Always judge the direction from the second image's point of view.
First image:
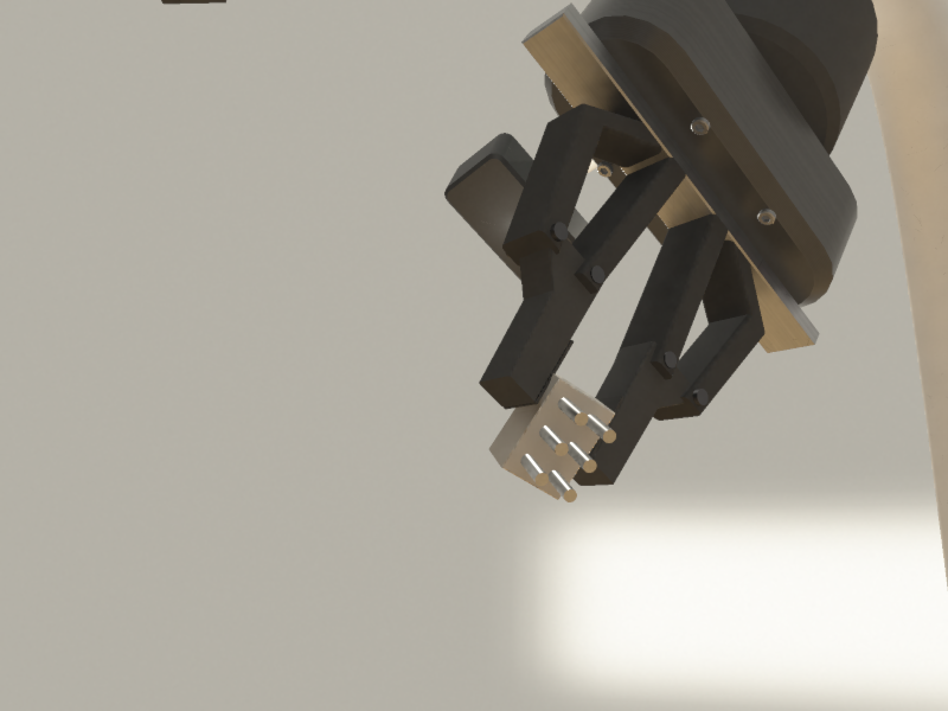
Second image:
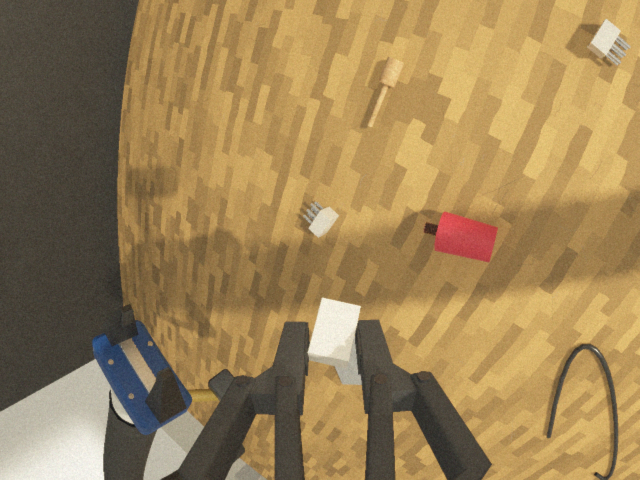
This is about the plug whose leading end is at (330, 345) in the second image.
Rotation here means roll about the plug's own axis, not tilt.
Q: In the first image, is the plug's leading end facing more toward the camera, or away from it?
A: Toward
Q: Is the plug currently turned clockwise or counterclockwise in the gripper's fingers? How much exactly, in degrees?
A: 14° clockwise
